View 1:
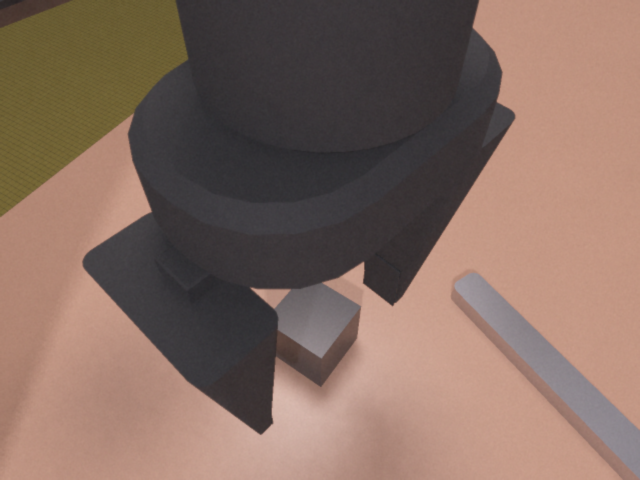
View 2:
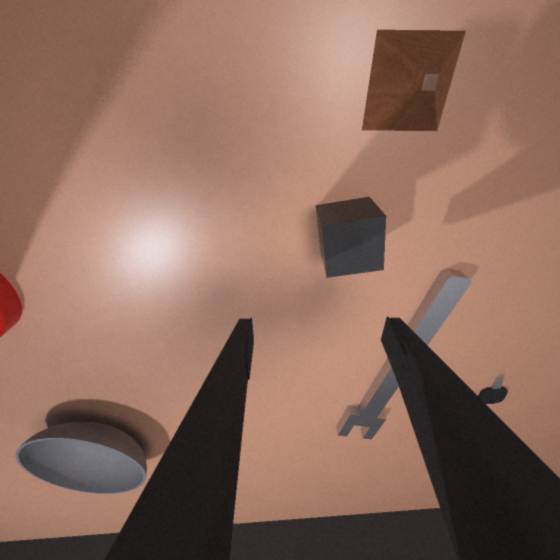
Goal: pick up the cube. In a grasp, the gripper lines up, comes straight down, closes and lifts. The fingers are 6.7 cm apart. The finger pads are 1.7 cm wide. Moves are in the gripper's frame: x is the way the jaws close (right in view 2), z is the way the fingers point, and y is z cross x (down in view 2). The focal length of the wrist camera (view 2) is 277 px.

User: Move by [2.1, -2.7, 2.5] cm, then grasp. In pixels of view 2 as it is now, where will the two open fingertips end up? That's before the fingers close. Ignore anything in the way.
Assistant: [293, 259] and [419, 258]

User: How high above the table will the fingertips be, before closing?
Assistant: 4.5 cm

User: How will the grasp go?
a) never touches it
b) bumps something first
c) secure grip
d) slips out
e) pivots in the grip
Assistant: a

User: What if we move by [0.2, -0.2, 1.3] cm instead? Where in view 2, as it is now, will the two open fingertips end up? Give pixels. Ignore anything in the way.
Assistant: [258, 309] and [379, 308]

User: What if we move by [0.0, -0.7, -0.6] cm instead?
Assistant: [251, 327] and [389, 326]

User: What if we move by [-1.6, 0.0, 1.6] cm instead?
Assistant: [227, 309] and [345, 309]

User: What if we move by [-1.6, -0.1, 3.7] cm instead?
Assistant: [233, 286] and [340, 285]

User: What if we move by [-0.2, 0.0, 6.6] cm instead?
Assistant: [257, 264] and [351, 263]

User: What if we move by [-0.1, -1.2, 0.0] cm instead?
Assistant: [250, 310] and [386, 309]

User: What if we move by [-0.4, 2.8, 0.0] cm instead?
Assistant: [249, 365] and [366, 365]
